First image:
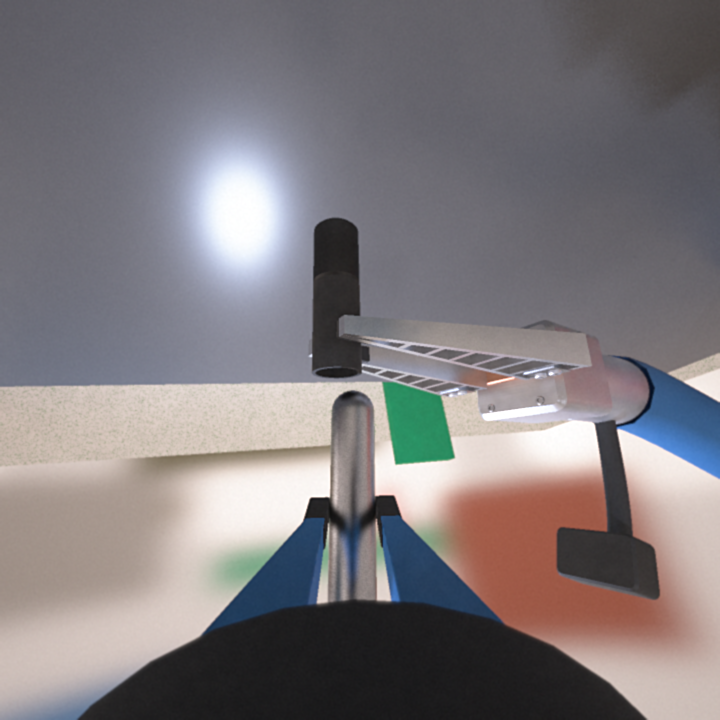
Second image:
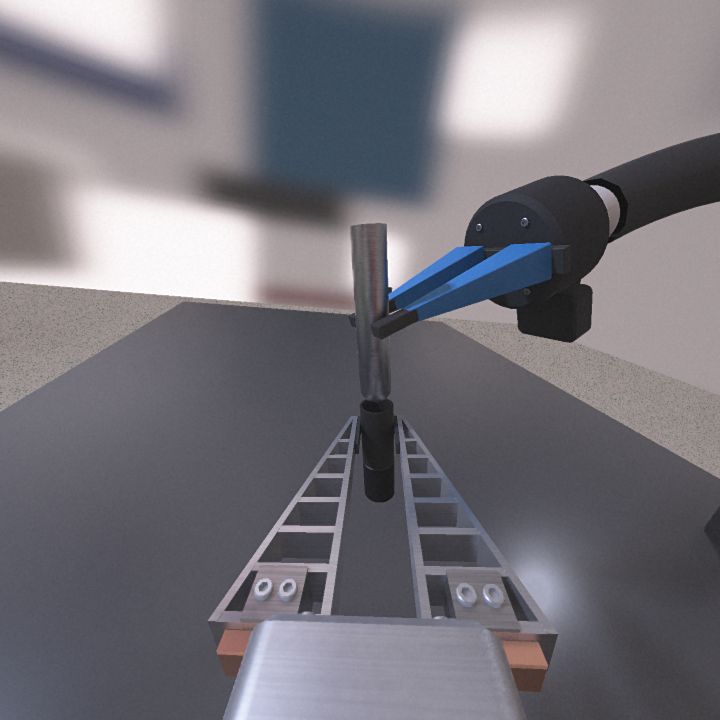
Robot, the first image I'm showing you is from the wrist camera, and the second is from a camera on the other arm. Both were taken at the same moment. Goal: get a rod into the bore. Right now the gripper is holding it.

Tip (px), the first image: [353, 390]
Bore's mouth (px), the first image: [337, 373]
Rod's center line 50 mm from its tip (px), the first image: [352, 510]
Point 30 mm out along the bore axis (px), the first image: [337, 442]
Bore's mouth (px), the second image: [376, 404]
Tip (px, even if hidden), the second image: [376, 400]
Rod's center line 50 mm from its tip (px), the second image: [372, 322]
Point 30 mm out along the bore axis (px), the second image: [375, 362]
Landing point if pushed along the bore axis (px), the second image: [376, 411]
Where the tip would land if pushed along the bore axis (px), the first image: [352, 374]
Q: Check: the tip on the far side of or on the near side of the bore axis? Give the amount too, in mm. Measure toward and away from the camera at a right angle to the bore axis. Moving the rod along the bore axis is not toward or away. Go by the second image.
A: Near side, 8.1 mm
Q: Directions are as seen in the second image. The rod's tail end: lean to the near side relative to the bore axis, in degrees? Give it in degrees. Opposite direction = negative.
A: -1
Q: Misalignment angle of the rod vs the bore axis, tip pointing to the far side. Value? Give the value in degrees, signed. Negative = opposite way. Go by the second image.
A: -1
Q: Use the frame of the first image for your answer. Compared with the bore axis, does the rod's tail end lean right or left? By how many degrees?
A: Left, 1°
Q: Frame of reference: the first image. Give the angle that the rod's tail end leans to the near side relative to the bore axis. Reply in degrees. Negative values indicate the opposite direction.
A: 0
